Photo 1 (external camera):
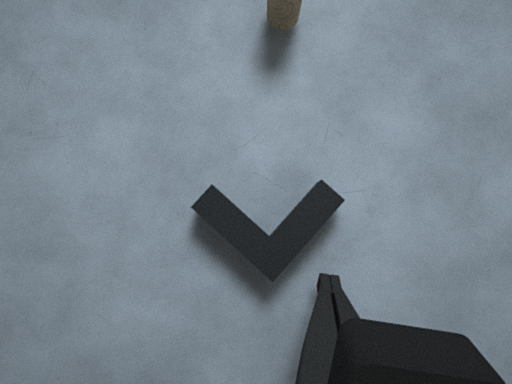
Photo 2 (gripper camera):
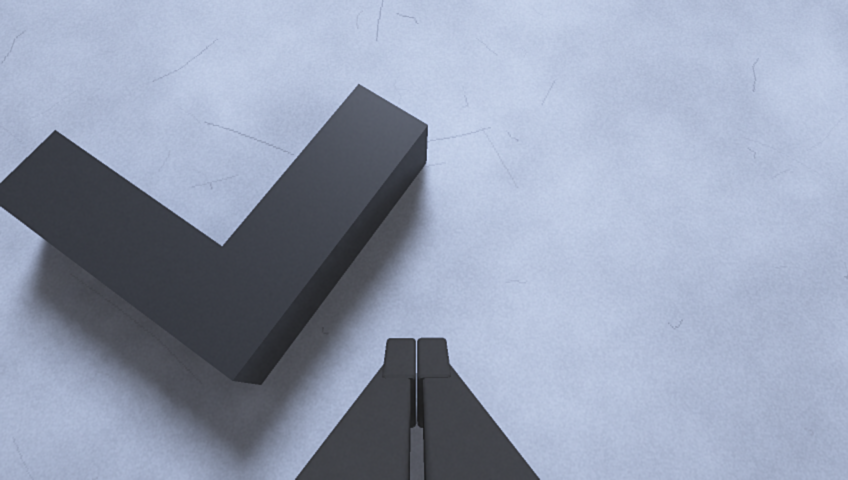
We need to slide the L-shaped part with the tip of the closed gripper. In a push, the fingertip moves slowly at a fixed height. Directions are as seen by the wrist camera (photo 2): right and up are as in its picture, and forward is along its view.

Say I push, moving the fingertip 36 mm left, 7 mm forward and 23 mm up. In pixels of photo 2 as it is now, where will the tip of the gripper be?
(279, 267)

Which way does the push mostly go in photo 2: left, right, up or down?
left

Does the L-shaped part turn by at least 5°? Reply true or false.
false

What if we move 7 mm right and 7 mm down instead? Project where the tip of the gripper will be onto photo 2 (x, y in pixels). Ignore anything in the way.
(444, 386)
